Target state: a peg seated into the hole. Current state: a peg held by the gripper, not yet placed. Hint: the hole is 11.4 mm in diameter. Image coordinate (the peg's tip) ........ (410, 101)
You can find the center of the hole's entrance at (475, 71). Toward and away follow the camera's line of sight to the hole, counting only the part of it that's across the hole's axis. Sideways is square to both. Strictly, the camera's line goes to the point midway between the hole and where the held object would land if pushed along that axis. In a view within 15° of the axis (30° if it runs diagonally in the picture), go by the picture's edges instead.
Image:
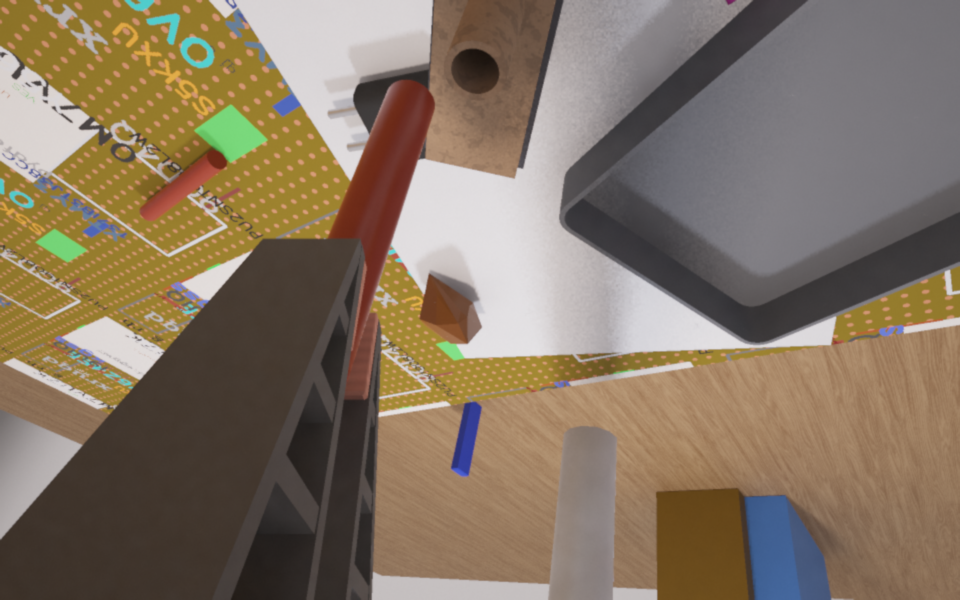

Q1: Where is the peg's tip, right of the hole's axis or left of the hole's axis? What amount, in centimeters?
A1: 1.10 cm left
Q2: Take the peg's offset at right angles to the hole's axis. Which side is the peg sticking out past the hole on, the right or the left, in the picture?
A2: left
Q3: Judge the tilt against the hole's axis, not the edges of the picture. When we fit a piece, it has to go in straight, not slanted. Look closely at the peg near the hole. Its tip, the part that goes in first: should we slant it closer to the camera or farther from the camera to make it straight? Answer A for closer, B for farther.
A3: B
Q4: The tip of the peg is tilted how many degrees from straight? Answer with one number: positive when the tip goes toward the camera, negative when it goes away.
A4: +2°
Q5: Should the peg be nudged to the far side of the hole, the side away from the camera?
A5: No
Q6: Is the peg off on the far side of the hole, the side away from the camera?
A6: Yes
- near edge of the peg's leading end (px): (417, 82)
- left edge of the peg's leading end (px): (387, 92)
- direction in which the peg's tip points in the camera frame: [0.15, -0.81, 0.57]
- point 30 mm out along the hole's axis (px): (448, 153)
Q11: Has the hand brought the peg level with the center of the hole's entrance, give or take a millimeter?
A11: no
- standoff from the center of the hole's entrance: 1.20 cm
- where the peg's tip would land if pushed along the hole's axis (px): (423, 72)
